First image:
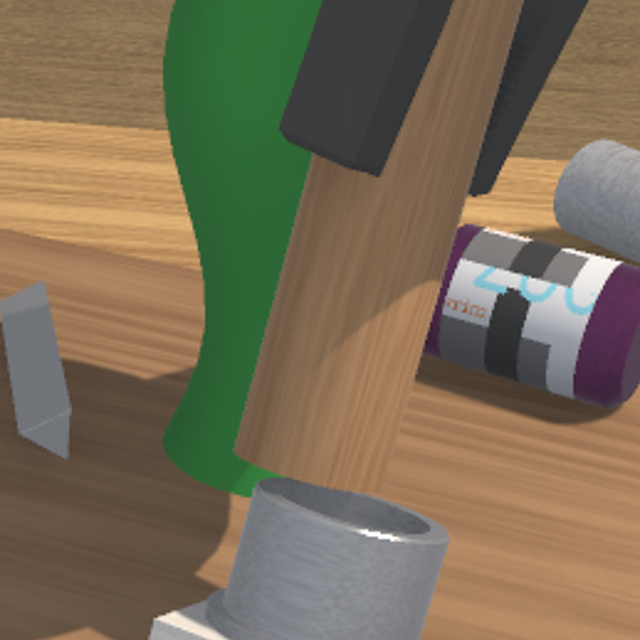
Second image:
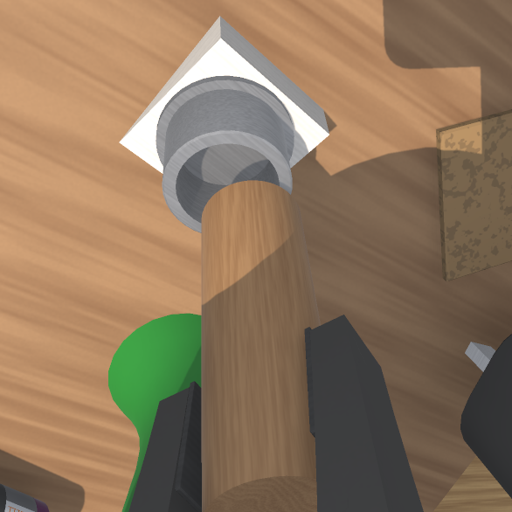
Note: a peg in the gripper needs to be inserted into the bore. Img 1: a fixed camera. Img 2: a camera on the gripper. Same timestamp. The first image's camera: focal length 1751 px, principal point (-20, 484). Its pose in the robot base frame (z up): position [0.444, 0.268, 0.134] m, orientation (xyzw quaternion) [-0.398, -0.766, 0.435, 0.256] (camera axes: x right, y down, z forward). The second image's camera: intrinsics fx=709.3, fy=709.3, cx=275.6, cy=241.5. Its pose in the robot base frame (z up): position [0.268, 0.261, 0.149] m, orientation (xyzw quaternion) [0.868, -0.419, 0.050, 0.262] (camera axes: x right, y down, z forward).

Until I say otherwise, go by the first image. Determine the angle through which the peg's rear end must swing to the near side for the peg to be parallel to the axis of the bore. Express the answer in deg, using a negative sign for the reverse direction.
0
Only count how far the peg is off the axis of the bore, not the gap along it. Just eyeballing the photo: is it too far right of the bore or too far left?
It's too far left.
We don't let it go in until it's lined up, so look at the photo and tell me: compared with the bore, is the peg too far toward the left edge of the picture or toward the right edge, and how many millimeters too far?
Toward the left edge, 6.8 mm
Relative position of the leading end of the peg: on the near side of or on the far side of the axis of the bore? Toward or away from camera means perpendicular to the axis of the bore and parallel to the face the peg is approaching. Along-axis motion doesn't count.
far side
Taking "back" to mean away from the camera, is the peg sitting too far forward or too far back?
too far back
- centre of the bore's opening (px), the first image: (352, 507)
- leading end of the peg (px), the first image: (307, 468)
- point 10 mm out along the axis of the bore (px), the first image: (373, 433)
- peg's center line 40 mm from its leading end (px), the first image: (391, 168)
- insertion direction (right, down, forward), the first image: [-0.22, 0.95, 0.23]
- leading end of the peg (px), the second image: (251, 221)
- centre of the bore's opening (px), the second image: (227, 188)
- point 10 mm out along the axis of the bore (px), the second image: (229, 219)
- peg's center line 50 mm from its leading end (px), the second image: (270, 432)
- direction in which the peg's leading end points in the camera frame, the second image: [-0.08, -0.63, 0.77]
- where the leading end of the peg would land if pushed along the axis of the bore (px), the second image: (250, 213)
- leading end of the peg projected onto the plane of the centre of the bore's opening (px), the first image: (302, 488)
